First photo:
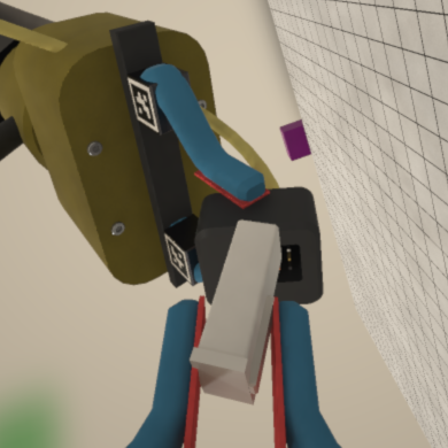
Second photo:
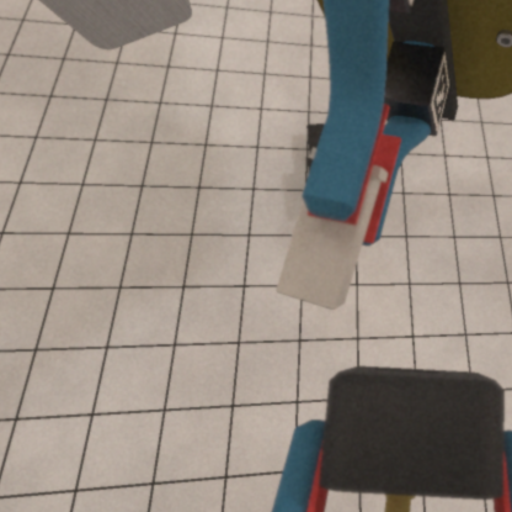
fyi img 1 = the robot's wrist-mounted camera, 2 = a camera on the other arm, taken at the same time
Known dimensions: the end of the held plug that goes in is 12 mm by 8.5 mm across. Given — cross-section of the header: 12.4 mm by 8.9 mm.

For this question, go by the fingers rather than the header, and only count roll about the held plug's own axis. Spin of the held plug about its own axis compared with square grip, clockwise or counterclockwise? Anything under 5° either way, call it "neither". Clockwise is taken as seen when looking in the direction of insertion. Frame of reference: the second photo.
counterclockwise
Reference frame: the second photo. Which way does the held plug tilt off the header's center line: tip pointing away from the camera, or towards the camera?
away
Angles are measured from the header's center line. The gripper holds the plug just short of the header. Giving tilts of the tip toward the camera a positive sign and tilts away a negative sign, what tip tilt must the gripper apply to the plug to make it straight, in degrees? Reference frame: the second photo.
+16°
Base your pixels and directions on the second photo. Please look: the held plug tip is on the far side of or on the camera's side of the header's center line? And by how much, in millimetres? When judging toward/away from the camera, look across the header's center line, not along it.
camera's side, 1.7 mm
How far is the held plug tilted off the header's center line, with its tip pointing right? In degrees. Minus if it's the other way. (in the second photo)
-12
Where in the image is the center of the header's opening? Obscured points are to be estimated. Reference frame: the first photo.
(283, 264)
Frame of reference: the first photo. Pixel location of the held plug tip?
(260, 238)
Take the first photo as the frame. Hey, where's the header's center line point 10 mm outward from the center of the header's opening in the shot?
(286, 295)
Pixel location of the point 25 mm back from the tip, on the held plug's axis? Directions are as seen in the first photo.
(227, 364)
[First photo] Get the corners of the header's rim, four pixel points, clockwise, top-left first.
(264, 246), (299, 244), (302, 281), (268, 283)
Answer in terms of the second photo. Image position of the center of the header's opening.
(407, 370)
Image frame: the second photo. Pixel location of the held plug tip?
(311, 298)
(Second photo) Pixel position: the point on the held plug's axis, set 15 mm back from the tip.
(333, 224)
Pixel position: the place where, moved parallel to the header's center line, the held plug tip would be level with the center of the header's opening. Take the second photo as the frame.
(303, 365)
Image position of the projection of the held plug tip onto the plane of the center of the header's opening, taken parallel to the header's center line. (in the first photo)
(260, 202)
